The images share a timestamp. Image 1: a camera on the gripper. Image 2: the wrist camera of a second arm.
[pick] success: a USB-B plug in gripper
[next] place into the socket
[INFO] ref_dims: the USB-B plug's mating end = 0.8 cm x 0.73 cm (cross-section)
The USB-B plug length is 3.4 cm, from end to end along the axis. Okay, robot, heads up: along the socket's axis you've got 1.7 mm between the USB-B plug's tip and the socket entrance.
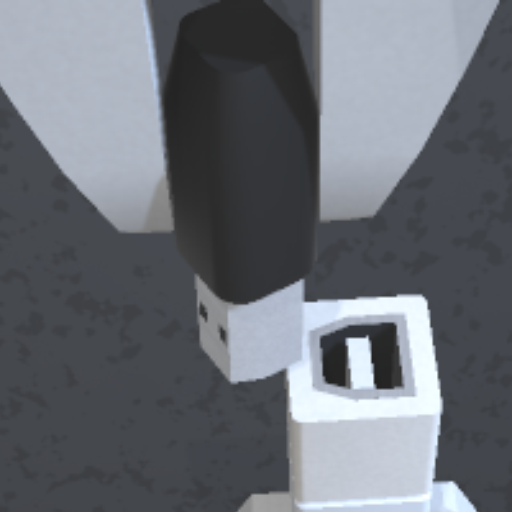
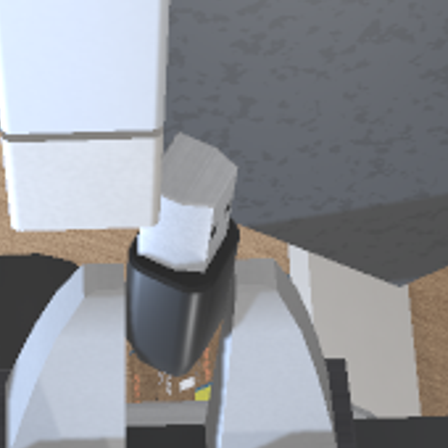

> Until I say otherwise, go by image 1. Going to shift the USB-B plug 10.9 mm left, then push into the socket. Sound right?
No. That move goes the wrong way. Twist the USB-B plug 29 degrees clockwise, as seen from its rear end. Shift the USB-B plug 10.9 mm right. Then guide it straight in.
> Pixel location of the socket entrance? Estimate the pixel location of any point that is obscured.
(360, 357)
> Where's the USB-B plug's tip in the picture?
(248, 350)
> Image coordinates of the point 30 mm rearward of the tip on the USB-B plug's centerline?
(239, 77)
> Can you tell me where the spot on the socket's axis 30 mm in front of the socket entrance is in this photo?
(370, 97)
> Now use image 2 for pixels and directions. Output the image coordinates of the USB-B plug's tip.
(193, 171)
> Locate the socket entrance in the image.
(83, 167)
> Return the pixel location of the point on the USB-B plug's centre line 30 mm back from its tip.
(173, 327)
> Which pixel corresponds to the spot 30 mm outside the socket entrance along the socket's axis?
(88, 330)
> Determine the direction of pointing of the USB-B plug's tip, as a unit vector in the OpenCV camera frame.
[0.02, -0.44, -0.90]
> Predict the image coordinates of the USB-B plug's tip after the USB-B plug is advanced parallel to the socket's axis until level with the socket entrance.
(194, 161)
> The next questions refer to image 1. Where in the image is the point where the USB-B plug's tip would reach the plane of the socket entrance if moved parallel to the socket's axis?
(248, 362)
